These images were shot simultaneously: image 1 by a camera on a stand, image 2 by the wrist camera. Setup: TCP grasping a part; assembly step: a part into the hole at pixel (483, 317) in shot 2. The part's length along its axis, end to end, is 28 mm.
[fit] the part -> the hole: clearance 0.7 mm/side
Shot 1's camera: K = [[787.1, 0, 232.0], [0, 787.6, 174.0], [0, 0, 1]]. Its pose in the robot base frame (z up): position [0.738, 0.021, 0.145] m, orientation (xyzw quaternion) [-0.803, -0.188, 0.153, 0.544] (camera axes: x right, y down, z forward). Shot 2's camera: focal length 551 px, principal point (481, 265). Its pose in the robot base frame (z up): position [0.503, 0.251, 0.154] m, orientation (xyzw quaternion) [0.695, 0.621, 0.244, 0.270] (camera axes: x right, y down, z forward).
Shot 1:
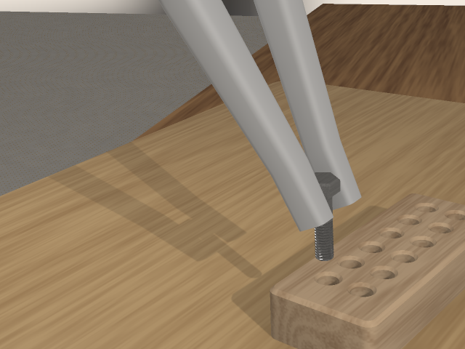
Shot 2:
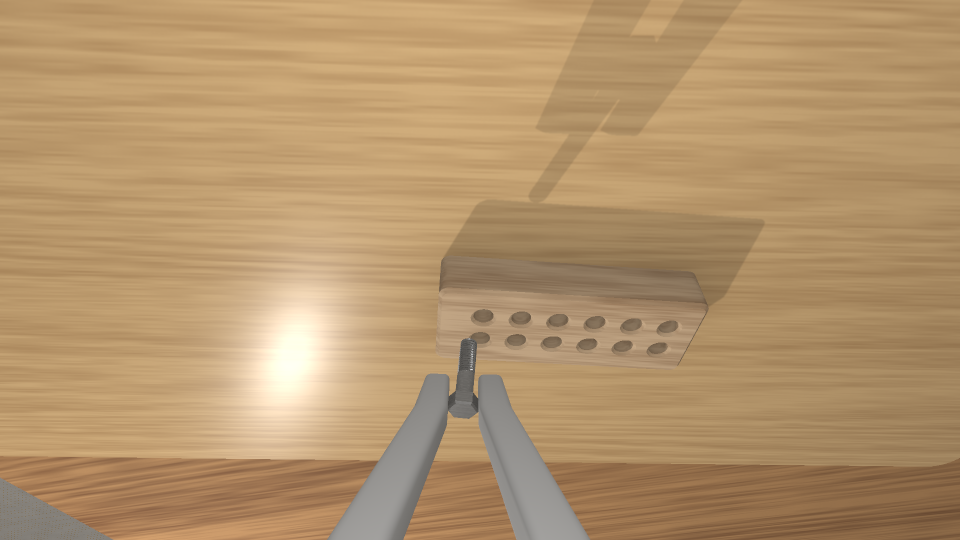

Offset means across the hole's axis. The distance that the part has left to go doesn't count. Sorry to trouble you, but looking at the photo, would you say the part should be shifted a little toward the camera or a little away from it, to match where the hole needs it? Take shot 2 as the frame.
toward
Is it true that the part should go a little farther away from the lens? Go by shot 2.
No
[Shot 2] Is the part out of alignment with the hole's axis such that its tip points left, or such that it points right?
Right
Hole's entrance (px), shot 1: (328, 278)
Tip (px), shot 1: (324, 256)
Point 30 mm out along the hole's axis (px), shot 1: (328, 194)
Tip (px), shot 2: (469, 343)
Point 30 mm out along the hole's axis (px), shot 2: (484, 386)
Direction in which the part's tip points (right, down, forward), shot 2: [0.06, -0.68, 0.73]
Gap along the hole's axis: 11 mm
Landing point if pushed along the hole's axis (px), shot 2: (469, 320)
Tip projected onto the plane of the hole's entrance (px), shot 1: (324, 286)
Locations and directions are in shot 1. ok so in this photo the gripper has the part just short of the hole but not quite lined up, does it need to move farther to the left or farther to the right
farther to the right
